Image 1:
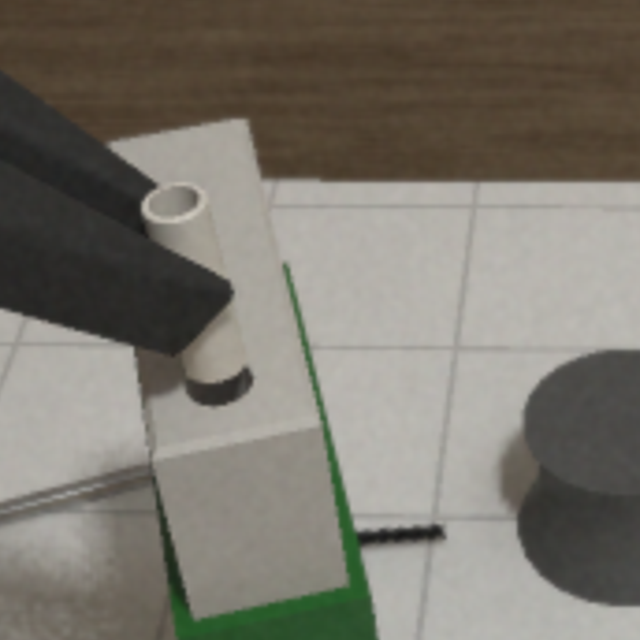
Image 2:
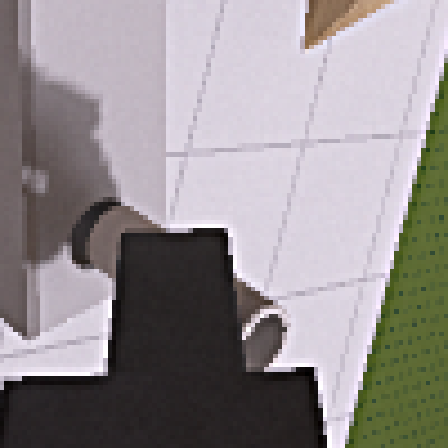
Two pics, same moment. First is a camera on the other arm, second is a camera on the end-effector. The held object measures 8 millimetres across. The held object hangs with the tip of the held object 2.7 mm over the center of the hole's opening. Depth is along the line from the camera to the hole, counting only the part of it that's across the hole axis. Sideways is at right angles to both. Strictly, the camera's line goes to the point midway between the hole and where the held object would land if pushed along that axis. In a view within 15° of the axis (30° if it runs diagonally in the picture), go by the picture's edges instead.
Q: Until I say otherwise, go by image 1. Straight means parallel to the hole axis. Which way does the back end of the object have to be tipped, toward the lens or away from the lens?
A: Toward the lens
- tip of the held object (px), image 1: x=215, y=361
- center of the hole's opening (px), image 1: x=218, y=381
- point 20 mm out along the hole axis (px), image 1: x=192, y=263
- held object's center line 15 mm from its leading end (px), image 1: x=192, y=270
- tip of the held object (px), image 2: x=114, y=237
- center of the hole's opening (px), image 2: x=99, y=234
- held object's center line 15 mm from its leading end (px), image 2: x=197, y=295
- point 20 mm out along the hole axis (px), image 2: x=213, y=316
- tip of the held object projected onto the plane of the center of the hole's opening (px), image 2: x=100, y=227
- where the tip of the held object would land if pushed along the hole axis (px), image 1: x=219, y=376

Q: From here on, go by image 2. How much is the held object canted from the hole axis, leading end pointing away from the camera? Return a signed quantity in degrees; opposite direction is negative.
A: 3
